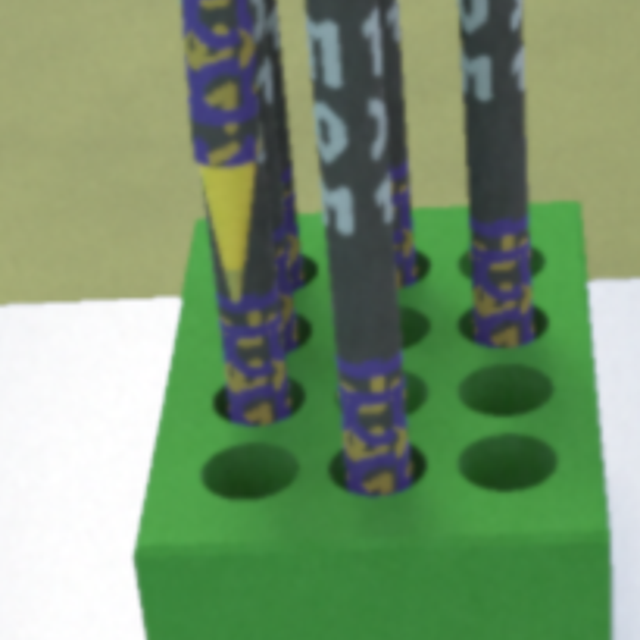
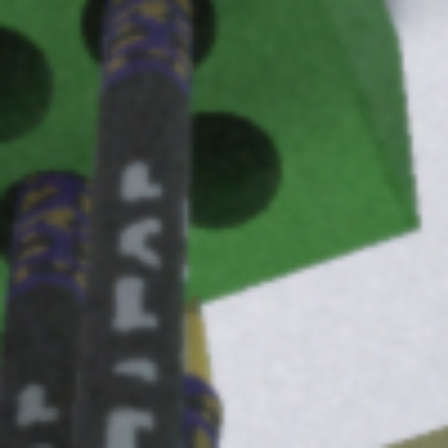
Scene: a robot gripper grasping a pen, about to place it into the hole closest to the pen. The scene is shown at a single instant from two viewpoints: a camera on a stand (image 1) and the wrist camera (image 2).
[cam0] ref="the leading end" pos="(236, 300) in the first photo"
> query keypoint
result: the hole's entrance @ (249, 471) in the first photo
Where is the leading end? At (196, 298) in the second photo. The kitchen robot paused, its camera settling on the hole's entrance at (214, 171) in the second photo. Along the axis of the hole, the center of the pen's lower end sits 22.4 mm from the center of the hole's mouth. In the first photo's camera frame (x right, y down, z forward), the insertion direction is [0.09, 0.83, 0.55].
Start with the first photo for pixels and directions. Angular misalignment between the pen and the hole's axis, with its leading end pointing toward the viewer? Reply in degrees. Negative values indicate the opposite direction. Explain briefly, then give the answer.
Leading end at (236, 300)
30 mm back along its center line: (219, 45)
If it were straight, that would be at (207, 54)
The difference has a component of 8.3 px away from the viewer
At about 4.06 px/mm, that's 8.3 / 4.06 = 2.0 mm
Its rear end leans asin(2.0 / 30) = 4° that way, so its leading end points toward the viewer
Answer: 4
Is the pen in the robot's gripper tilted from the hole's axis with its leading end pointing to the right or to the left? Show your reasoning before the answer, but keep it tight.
Leading end at (236, 300)
30 mm back along its center line: (219, 45)
If it were straight, that would be at (207, 54)
The difference has a component of 12.8 px to the right
At about 9.55 px/mm, that's 12.8 / 9.55 = 1.3 mm
Its rear end leans asin(1.3 / 30) = 2° that way, so its leading end points to the left
Answer: left
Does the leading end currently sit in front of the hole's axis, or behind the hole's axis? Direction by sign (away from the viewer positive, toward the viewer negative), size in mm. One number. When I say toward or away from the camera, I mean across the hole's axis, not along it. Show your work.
The first photo: leading end at (236, 300), hole at (249, 471)
The second photo: leading end at (196, 298), hole at (214, 171)
Let g be the gap along the axis, d the offset away from the first photo's camera, and s the offset to the right in the first photo
s ≈ 0.7 mm
In the first photo it looks 19.0 mm out along the axis: 0.82 g + 0.58 d = 19.0
In the second photo it looks -1.4 mm across the axis (right is positive): -0.86 d - 0.51 s = -1.4
Solving: g = 22.3 mm, d = 1.2 mm
Answer: 1.2
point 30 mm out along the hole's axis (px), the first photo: (223, 247)
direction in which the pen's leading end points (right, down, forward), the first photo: [0.05, 0.87, 0.49]
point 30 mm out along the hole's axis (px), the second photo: (213, 346)
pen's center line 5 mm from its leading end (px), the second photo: (190, 329)
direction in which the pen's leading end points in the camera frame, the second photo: [0.14, -0.50, 0.85]
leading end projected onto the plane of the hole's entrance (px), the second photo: (198, 170)
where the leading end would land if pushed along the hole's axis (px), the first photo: (255, 464)
